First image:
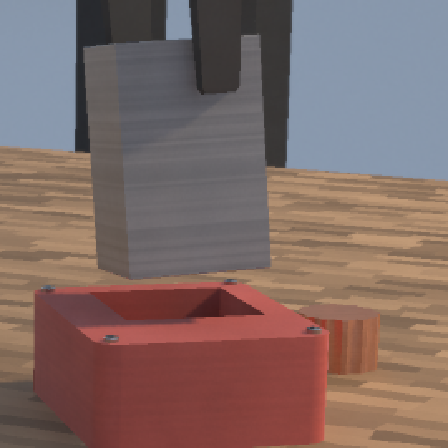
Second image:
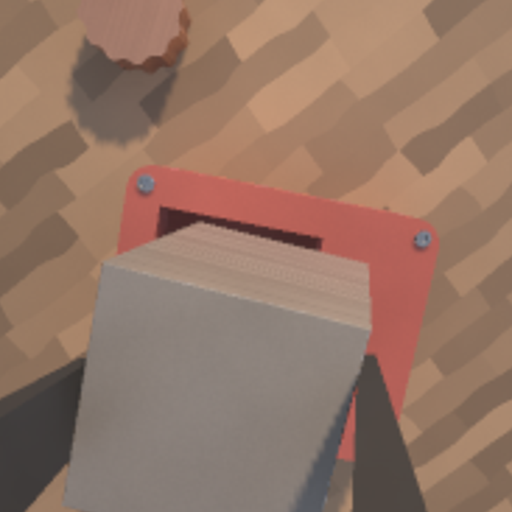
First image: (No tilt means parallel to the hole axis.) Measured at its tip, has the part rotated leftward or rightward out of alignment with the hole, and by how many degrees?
Rightward, 5°

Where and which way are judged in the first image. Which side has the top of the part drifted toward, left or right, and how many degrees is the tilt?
Left, 5°

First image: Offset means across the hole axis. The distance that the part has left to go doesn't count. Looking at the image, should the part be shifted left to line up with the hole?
Yes

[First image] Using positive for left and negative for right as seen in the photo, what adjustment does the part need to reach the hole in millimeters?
+2 mm

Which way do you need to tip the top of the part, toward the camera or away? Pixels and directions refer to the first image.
toward

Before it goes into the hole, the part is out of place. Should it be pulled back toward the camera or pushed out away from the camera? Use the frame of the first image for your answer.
Pushed out

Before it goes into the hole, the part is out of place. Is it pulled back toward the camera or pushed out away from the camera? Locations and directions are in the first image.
Pulled back

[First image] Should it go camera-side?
No.
